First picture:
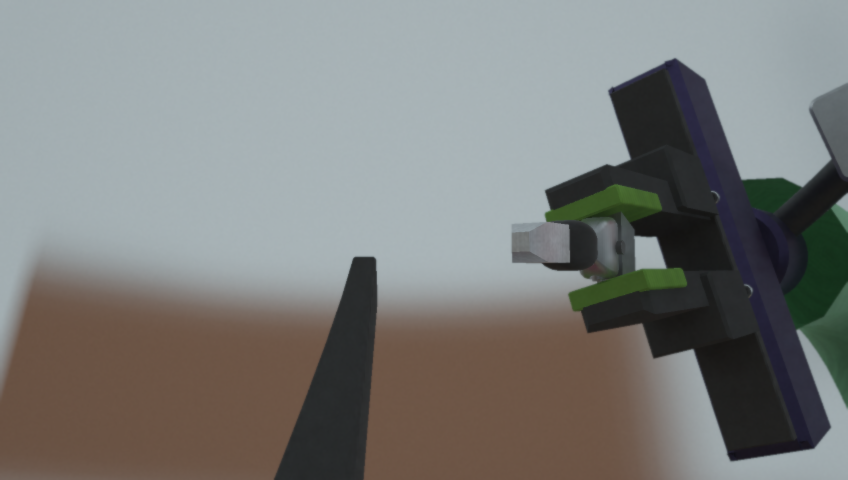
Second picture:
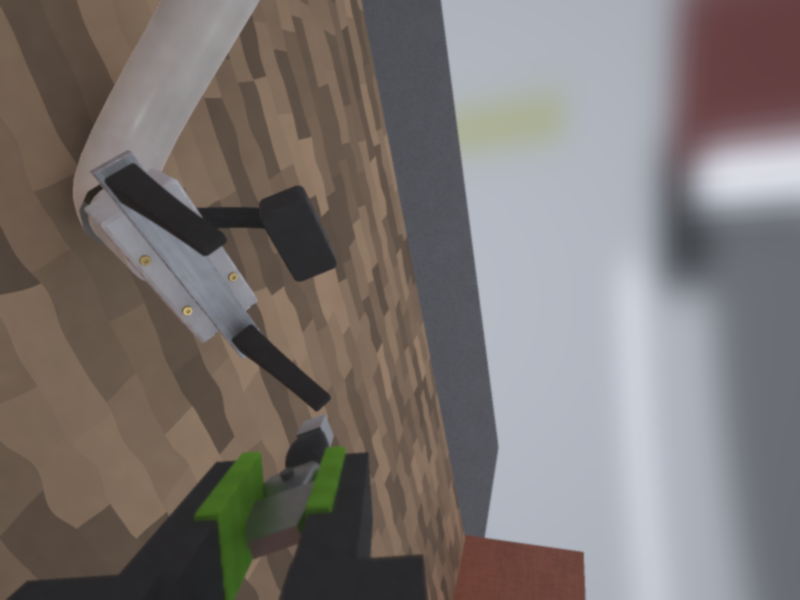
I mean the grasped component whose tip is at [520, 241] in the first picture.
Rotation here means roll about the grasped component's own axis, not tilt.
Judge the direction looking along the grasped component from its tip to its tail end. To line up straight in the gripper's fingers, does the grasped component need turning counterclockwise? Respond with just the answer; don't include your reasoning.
Yes
